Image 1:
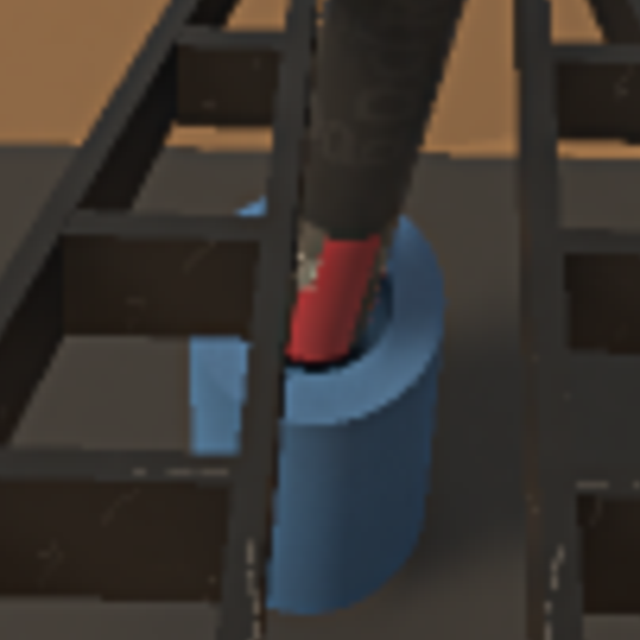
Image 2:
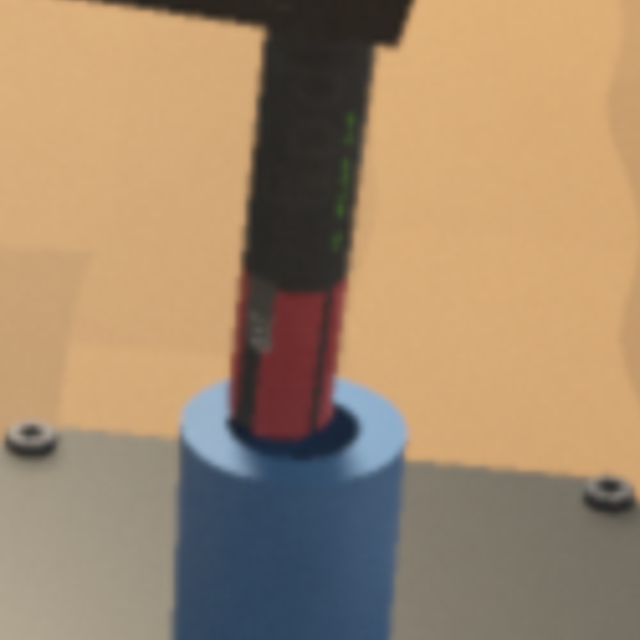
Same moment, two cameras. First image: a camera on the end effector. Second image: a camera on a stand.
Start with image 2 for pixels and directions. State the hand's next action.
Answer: Tilt the gripped round peg's rear end 2.4 deg left and 8.2 deg farther from the camera, pivoting on its leading end. Shift the gripped round peg 2 mm right. Then push it straight in.
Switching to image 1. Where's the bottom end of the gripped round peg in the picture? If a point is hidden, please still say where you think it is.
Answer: (309, 312)
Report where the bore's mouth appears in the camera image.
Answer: (317, 300)
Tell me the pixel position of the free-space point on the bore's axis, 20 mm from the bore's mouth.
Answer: (321, 176)
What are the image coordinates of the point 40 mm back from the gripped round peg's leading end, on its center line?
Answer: (387, 29)
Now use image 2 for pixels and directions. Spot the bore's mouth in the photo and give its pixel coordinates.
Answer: (293, 425)
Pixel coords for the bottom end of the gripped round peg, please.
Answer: (278, 414)
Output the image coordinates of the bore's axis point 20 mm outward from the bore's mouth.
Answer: (304, 252)
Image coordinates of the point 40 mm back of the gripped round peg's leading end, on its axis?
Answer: (315, 85)
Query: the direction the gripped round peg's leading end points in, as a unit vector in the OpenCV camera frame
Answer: [-0.07, 0.73, 0.67]
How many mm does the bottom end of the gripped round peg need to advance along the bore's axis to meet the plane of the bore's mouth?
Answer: 1 mm
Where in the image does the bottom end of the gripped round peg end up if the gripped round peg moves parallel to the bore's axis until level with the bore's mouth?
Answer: (278, 421)
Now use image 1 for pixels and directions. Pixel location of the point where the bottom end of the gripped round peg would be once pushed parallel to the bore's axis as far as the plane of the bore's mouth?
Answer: (309, 317)
